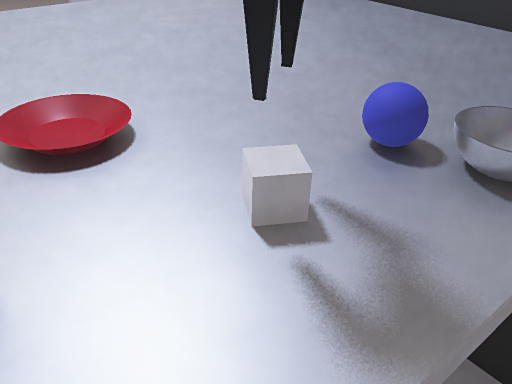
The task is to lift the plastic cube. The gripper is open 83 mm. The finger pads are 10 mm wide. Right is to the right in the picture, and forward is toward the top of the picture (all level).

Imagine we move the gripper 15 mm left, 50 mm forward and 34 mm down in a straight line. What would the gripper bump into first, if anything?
Nothing
